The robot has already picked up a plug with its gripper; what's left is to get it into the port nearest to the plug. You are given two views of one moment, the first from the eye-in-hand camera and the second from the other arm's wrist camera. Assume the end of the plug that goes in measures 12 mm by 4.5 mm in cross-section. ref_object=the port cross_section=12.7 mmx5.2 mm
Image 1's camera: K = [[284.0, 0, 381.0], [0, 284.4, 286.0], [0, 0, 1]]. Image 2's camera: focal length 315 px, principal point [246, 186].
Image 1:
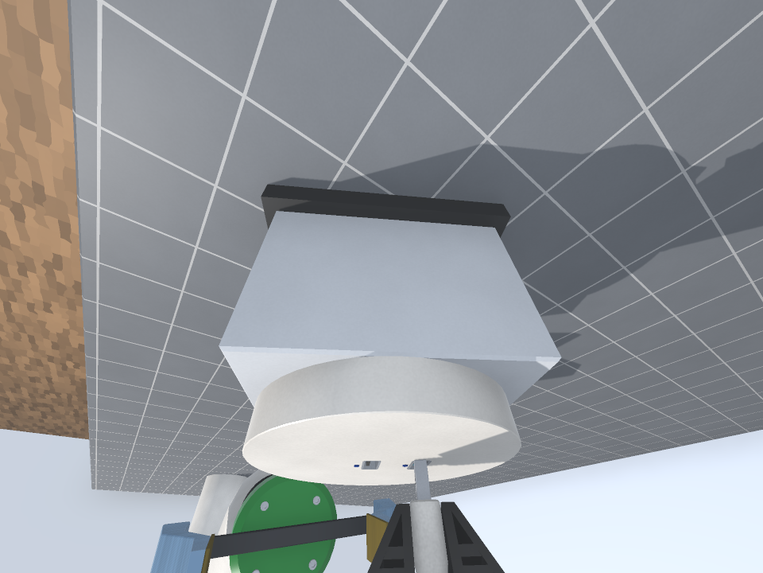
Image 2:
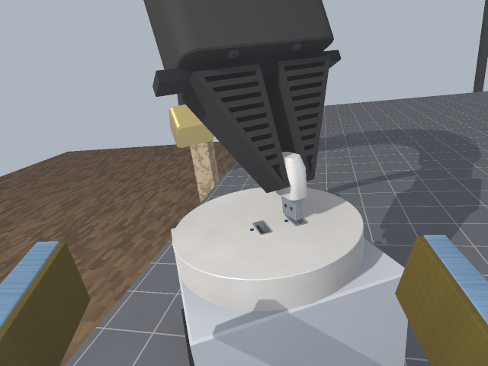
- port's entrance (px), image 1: [418, 465]
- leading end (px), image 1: [419, 463]
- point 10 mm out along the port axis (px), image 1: [421, 497]
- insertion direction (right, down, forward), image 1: [-0.02, -0.72, 0.69]
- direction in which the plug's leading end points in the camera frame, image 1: [-0.03, -0.72, 0.70]
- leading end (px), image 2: [292, 215]
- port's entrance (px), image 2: [296, 218]
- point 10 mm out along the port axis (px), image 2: [294, 201]
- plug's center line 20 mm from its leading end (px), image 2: [290, 180]
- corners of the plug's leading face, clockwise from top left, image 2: [282, 213], [289, 210], [303, 218], [296, 221]
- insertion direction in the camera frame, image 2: [0.12, 0.93, 0.35]
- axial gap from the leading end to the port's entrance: 0.2 mm
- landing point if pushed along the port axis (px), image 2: [292, 216]
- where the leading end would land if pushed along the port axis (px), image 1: [419, 462]

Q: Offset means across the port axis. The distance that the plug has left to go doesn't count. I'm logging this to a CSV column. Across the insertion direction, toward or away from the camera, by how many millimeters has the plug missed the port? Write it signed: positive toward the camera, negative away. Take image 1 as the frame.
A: 3.4

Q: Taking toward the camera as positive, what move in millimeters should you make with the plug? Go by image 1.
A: -3.4 mm

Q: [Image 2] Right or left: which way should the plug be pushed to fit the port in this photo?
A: It should be pushed to the right.
